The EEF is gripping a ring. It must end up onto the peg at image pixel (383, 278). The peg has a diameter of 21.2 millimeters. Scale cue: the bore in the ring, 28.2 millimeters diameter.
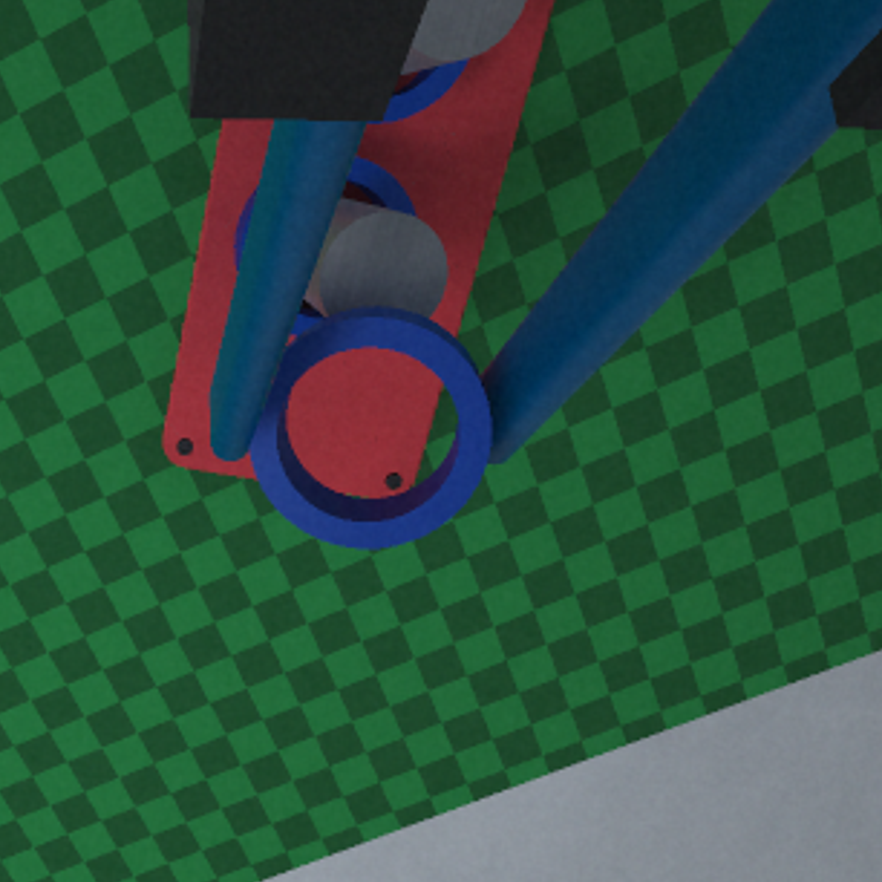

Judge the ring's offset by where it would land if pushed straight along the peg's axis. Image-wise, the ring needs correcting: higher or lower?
Higher
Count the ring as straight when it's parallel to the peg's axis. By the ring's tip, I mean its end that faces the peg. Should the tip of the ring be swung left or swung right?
It should be swung left.
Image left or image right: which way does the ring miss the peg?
Image left
